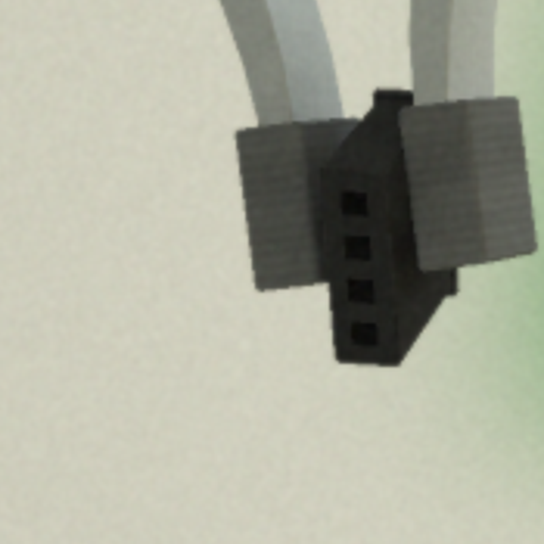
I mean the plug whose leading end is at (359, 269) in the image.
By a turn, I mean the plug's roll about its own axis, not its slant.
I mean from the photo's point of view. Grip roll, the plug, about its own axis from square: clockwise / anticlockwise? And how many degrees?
12 degrees clockwise

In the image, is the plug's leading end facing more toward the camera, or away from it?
toward

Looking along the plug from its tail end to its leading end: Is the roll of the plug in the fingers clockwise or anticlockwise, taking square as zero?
anticlockwise

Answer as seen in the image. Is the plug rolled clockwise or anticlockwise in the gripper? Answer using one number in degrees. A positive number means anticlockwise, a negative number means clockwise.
-12

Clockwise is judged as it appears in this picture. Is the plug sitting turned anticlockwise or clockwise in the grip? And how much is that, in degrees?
12 degrees clockwise
